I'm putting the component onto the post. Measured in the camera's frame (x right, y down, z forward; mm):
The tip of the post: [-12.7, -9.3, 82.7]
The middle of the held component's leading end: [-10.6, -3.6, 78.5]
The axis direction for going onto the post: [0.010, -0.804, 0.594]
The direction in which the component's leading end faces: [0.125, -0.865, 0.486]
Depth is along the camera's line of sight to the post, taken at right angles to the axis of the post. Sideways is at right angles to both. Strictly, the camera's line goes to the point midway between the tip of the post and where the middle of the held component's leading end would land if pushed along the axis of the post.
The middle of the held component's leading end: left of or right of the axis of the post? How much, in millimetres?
right, 2.1 mm
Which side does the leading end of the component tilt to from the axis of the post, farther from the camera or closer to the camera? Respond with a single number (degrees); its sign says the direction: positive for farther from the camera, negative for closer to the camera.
-8
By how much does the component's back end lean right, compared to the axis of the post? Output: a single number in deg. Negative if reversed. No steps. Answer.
-5
